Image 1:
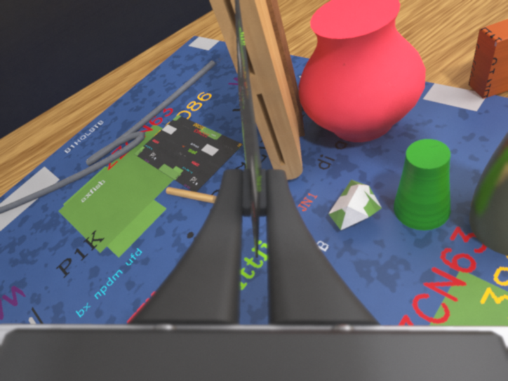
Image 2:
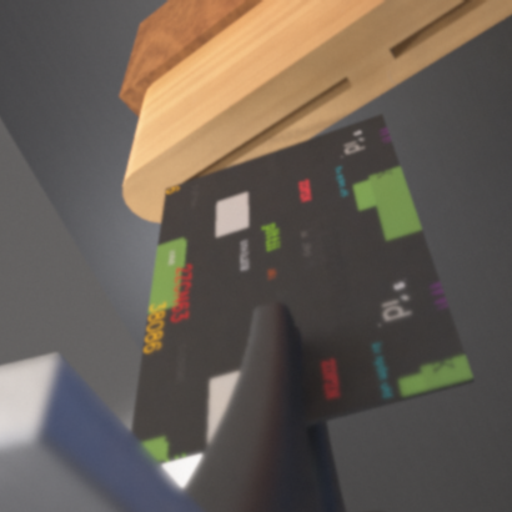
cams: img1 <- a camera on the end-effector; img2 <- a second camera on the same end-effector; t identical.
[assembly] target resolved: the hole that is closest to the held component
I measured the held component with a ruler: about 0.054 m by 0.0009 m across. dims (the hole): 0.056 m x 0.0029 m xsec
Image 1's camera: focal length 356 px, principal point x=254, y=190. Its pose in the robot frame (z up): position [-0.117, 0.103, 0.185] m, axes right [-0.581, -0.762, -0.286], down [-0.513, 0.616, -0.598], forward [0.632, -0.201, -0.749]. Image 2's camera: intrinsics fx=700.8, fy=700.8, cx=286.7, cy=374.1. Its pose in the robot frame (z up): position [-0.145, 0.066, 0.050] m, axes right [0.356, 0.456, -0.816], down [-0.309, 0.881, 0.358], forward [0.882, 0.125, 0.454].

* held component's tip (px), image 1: x=237, y=44
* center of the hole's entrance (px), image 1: x=234, y=21
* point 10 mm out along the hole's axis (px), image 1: x=233, y=33
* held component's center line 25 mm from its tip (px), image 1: x=242, y=84
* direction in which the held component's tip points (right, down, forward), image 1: [-0.10, -0.83, 0.55]
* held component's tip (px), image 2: x=271, y=153
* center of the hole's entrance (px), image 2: x=252, y=143
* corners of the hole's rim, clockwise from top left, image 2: x=165, y=193, x=346, y=76, x=353, y=86, x=172, y=200
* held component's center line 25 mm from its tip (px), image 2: x=275, y=209
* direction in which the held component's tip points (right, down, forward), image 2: [-0.05, -0.70, 0.71]
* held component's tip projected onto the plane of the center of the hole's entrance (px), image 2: x=271, y=131
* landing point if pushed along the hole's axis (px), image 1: x=238, y=34
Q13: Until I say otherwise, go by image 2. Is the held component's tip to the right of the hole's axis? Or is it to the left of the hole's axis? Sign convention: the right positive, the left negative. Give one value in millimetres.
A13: +4.6
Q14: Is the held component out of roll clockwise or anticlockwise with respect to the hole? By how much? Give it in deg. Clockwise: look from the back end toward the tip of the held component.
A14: clockwise, 16.7°
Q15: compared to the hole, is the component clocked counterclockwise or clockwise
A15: clockwise
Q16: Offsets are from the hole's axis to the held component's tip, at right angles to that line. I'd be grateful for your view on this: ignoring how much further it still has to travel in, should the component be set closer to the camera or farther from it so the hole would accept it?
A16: farther
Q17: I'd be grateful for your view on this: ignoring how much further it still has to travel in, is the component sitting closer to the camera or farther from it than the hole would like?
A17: closer
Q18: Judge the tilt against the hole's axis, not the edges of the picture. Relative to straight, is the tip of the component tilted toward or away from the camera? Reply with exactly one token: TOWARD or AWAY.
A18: AWAY
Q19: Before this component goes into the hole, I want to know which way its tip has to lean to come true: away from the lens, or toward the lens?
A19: Toward the lens
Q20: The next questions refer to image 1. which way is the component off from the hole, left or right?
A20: right
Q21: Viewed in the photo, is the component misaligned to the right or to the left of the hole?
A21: Right
